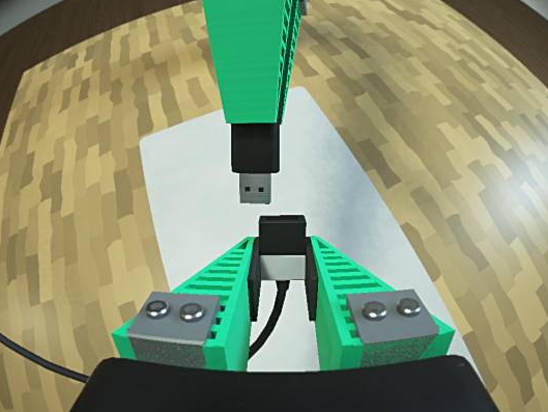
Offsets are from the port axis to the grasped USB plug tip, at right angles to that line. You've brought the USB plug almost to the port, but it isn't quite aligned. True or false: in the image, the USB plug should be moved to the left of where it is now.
False

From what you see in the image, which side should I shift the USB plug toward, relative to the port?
The right

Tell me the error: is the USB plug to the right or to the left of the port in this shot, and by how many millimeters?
To the left, 10.1 millimeters

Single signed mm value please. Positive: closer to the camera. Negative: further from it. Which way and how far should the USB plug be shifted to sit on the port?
6.6
